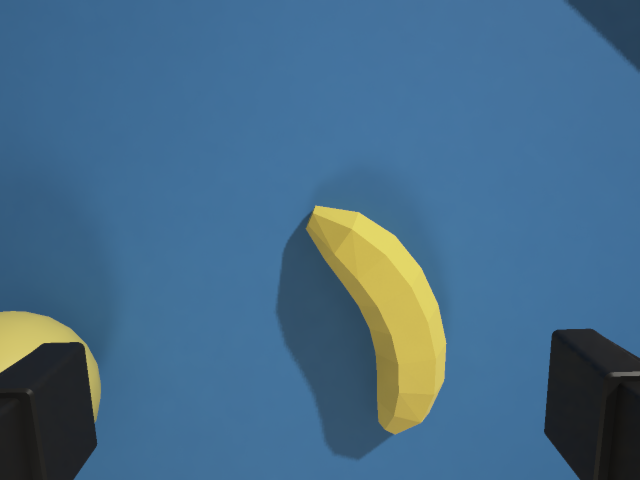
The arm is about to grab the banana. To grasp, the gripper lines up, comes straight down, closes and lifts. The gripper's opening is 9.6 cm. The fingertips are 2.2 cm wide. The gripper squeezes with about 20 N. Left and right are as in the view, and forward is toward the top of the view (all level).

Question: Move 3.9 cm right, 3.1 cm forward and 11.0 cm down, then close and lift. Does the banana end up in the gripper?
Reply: No.

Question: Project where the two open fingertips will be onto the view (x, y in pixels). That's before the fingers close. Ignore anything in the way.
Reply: (295, 191) and (526, 186)
